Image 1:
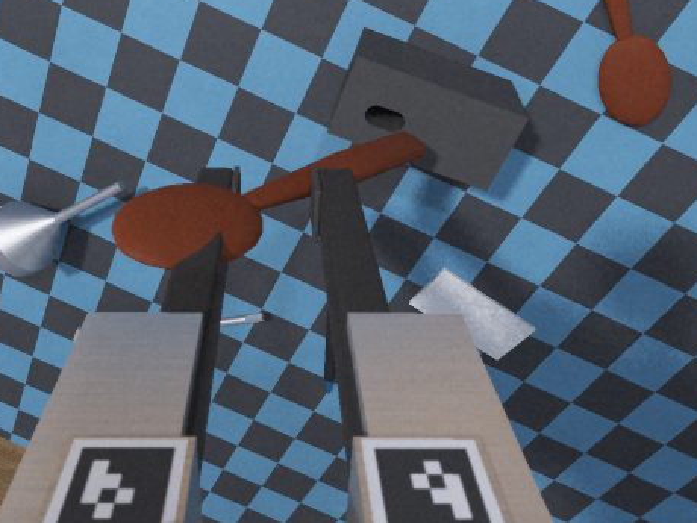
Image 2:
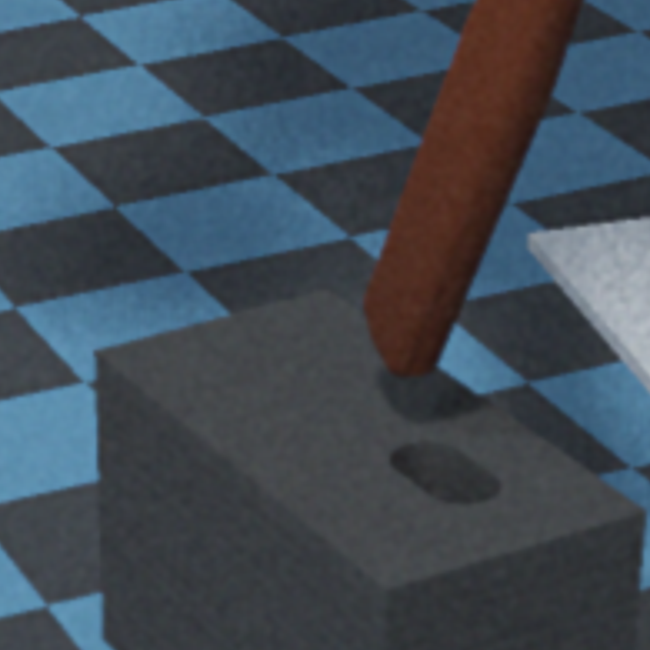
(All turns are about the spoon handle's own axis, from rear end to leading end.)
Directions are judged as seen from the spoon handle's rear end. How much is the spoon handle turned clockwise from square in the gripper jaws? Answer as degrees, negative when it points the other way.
26
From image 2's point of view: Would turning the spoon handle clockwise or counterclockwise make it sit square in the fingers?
Counterclockwise
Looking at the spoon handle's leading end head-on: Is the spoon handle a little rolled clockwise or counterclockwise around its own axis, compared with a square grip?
Counterclockwise
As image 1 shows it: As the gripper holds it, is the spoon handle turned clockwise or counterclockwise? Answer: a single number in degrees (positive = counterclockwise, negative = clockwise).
-26
